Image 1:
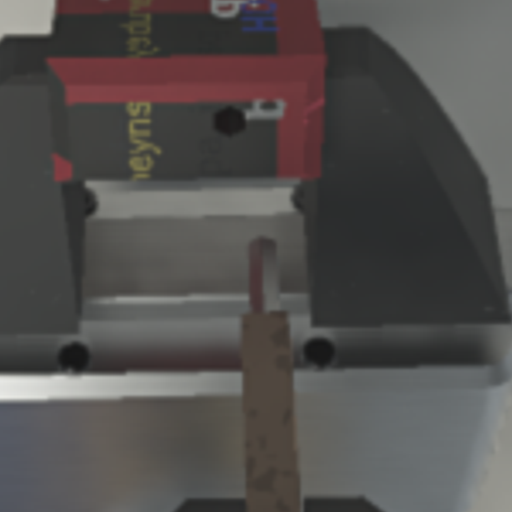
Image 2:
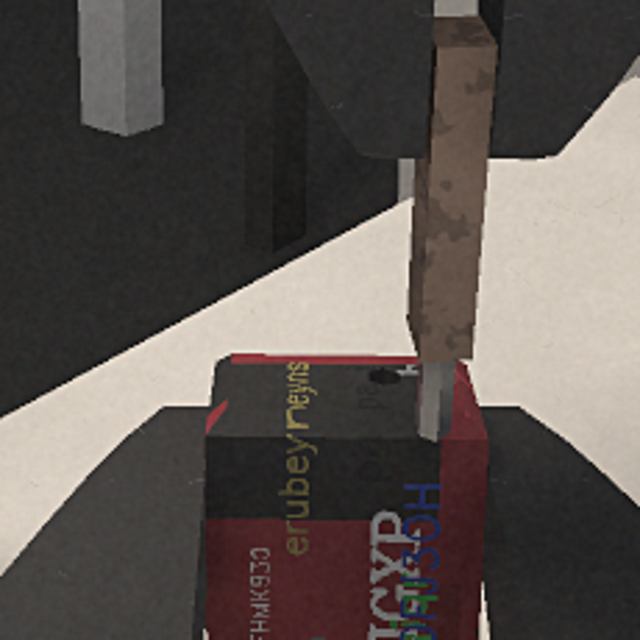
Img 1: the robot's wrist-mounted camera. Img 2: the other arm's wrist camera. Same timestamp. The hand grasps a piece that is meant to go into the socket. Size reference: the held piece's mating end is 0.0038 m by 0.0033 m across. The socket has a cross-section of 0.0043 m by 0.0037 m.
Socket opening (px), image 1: (230, 121)
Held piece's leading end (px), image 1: (262, 244)
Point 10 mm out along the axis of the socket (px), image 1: (232, 173)
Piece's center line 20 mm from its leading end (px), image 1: (269, 391)
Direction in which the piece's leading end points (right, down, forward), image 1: [-0.01, -0.71, 0.71]
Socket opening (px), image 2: (384, 376)
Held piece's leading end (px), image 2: (432, 429)
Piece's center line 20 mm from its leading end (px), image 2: (443, 272)
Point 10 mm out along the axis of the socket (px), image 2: (387, 297)
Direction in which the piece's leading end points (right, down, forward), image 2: [0.01, 0.91, 0.42]
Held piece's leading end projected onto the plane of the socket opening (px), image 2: (432, 451)
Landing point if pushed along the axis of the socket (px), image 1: (261, 231)
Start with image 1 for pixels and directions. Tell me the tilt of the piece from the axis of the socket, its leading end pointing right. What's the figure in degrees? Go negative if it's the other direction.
+1
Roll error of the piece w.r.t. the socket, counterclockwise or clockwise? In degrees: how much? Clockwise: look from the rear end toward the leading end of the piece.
Hard to tell from this view: probably between 3° clockwise and 26° counterclockwise. A closer look or another angle would help.
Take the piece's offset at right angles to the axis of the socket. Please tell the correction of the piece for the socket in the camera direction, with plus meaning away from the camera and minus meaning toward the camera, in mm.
-16.1 mm
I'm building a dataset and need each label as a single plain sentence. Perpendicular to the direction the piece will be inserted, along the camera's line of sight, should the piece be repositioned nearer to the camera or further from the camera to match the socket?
It should be repositioned nearer to the camera.
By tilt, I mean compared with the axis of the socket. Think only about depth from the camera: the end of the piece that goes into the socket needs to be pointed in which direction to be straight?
Away from the camera
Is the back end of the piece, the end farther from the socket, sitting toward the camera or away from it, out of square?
Away from it
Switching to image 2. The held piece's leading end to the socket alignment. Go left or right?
Left
